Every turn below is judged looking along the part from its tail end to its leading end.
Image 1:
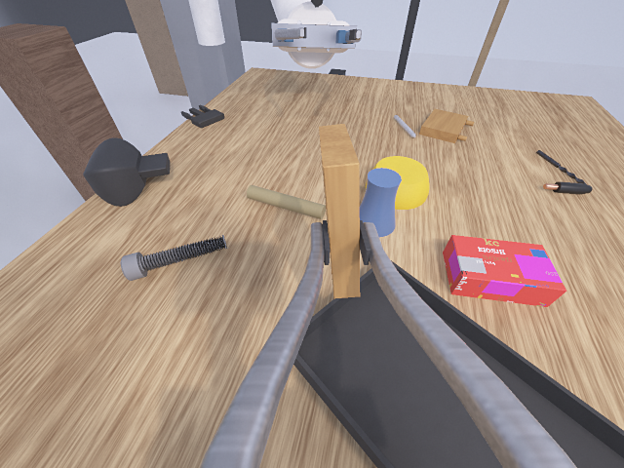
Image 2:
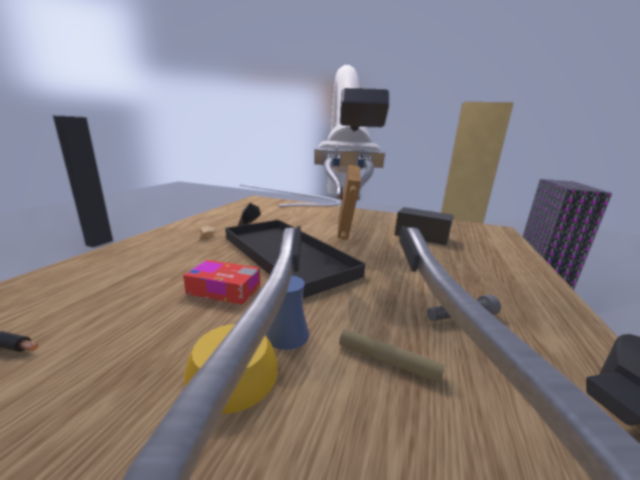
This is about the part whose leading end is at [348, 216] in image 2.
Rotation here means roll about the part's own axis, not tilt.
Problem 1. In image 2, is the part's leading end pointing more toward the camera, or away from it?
toward
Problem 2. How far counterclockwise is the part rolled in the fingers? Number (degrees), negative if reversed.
+6
